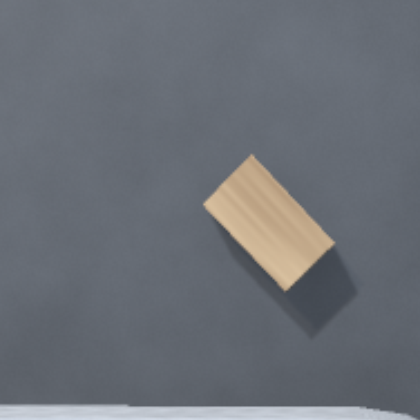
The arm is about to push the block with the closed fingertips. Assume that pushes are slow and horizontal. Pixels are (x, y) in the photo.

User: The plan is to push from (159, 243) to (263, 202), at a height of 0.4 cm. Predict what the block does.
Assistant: It slides, and turns clockwise by about 45° (seen from above).

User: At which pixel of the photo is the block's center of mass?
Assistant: (269, 225)

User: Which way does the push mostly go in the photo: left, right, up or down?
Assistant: right
